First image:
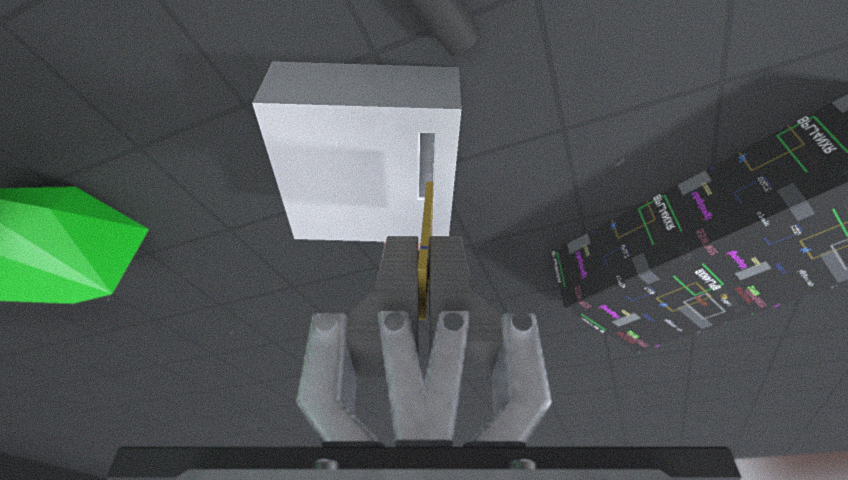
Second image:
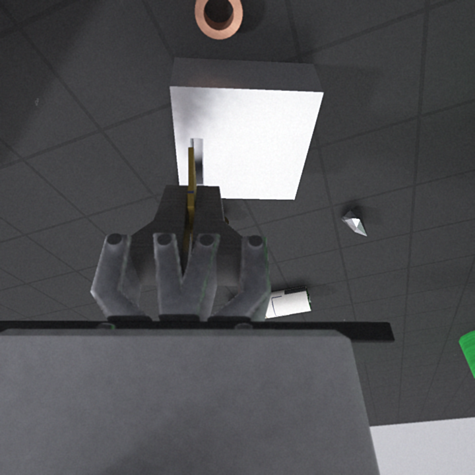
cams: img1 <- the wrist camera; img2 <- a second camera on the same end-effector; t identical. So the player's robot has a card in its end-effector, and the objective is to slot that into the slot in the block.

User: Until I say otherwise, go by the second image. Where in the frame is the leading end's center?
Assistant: (192, 170)

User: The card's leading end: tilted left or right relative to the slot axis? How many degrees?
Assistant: left, 3°

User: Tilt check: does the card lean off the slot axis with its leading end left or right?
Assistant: left

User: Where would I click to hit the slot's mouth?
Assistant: (197, 163)

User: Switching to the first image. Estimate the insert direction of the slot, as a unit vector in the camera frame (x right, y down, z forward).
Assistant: [0.02, -0.76, 0.65]

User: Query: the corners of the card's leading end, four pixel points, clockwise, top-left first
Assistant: (426, 180), (433, 181), (432, 235), (426, 235)

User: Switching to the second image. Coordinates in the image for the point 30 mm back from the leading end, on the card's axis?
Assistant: (193, 225)

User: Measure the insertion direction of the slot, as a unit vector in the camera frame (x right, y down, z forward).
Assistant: [-0.03, -0.79, 0.61]

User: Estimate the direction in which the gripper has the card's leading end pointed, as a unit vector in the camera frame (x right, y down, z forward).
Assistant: [-0.08, -0.79, 0.61]

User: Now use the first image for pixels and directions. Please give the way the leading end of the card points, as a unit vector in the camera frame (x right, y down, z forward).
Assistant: [0.07, -0.76, 0.65]

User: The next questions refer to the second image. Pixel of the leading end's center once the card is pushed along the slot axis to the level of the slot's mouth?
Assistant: (194, 152)

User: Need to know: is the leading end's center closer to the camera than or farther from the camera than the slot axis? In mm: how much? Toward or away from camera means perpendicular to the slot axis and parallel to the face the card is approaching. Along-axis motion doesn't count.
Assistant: closer, 6.3 mm

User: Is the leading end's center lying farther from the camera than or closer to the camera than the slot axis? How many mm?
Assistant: closer, 6.3 mm

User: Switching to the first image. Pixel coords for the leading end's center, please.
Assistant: (429, 210)

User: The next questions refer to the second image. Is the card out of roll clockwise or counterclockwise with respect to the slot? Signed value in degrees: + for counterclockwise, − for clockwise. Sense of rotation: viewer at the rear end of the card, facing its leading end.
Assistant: 1

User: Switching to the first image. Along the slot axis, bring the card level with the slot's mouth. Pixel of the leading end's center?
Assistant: (429, 184)

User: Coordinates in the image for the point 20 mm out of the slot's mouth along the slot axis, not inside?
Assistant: (425, 214)

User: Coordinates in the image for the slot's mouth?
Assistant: (426, 168)

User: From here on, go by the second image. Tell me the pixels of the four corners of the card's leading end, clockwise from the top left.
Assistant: (188, 146), (193, 146), (196, 190), (192, 190)

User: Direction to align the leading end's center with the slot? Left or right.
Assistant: right

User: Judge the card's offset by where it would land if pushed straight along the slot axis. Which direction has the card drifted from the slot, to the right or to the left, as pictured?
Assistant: It has drifted to the left.

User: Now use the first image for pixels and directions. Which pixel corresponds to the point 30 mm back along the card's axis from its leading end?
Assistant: (422, 290)

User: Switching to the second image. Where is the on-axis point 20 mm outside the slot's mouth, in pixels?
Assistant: (195, 195)

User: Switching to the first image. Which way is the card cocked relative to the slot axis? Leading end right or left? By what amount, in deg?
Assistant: right, 3°
